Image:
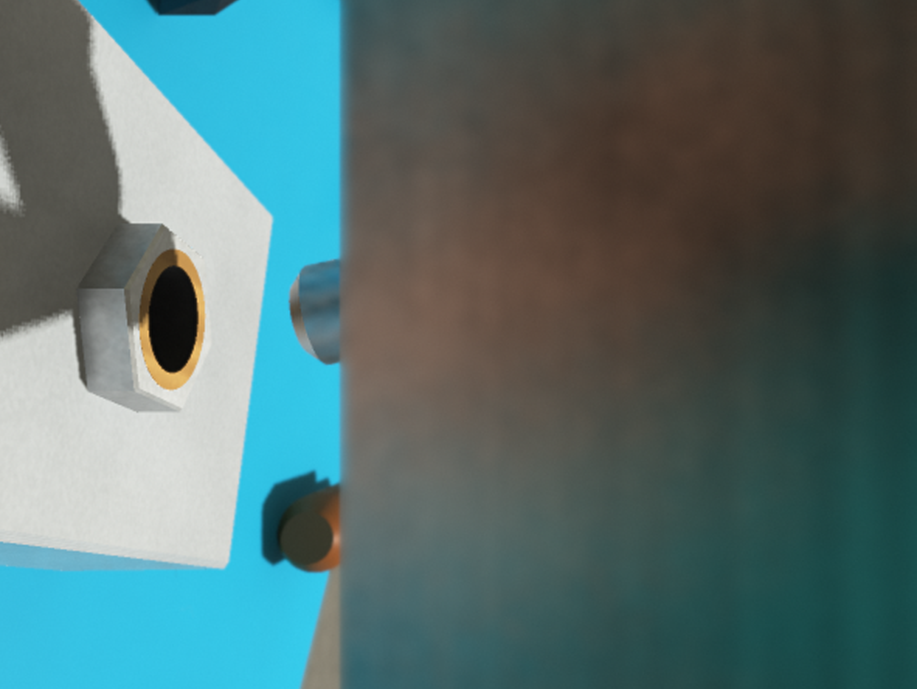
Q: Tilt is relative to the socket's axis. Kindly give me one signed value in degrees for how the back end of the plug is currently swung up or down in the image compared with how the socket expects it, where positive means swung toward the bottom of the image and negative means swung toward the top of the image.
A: -12°

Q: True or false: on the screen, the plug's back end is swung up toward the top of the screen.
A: True

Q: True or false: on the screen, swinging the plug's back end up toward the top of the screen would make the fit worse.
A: True
